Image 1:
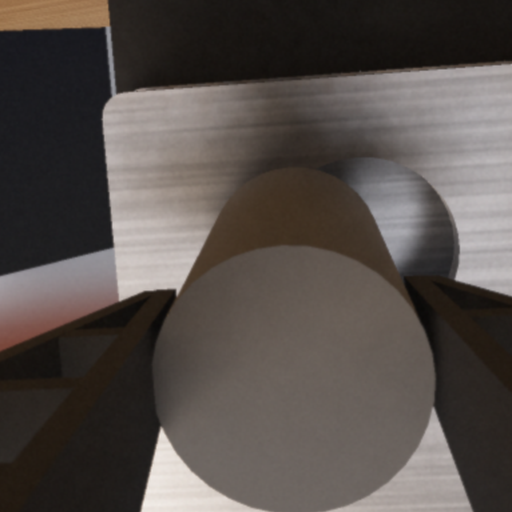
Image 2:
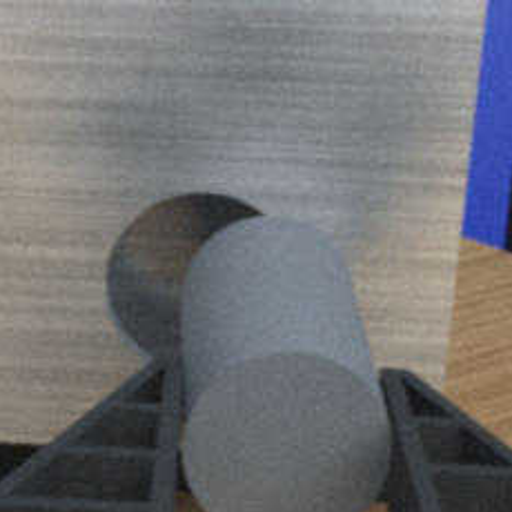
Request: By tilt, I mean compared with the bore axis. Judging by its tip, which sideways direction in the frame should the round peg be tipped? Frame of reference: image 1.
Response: Left
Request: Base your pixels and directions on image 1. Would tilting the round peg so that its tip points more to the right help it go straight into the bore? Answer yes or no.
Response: no
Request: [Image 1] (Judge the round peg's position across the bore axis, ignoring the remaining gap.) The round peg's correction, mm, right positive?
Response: 11.6 mm
